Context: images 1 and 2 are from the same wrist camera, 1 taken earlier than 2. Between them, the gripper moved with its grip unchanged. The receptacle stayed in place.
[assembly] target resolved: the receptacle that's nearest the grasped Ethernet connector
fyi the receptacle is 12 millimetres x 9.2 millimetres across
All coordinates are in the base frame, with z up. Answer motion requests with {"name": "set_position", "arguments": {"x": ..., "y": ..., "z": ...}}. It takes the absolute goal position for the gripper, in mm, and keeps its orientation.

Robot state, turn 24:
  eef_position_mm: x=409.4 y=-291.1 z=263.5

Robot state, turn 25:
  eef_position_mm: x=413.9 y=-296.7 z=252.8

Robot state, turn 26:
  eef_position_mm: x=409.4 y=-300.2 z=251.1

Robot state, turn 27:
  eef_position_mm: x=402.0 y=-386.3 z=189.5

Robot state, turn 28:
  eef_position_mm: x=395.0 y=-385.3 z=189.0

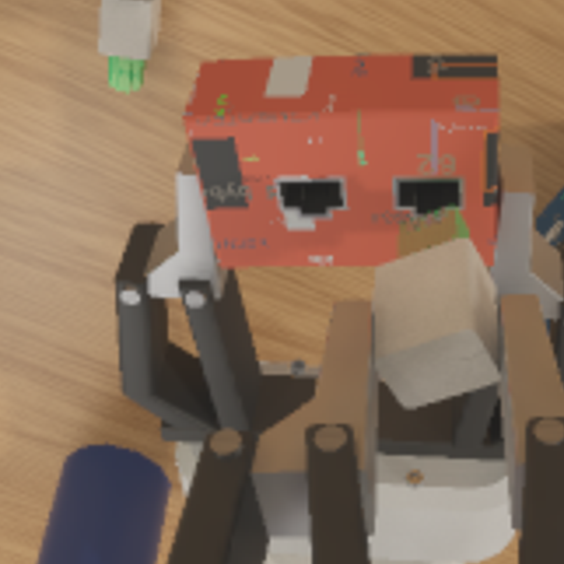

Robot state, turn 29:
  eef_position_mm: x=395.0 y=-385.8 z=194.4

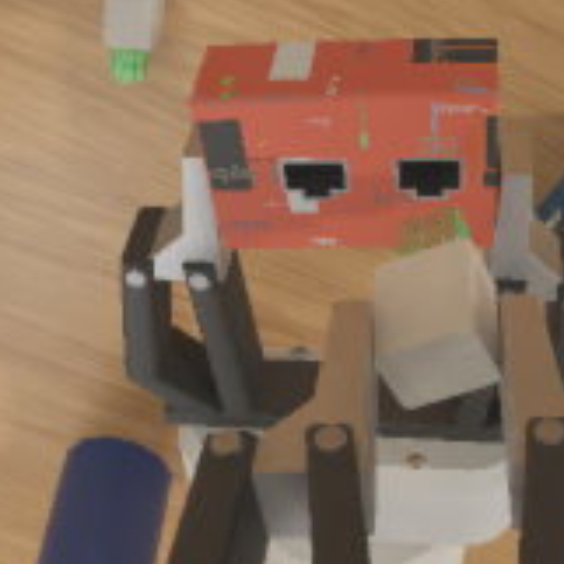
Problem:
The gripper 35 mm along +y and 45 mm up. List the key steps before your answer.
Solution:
Now at x=395.0 y=-385.8 z=194.4
Move by x=0.0 y=35.0 z=45.0
x: 395.0 + 0.0 = 395.0
y: -385.8 + 35.0 = -350.8
z: 194.4 + 45.0 = 239.4
So: {"name": "set_position", "arguments": {"x": 395.0, "y": -350.8, "z": 239.4}}
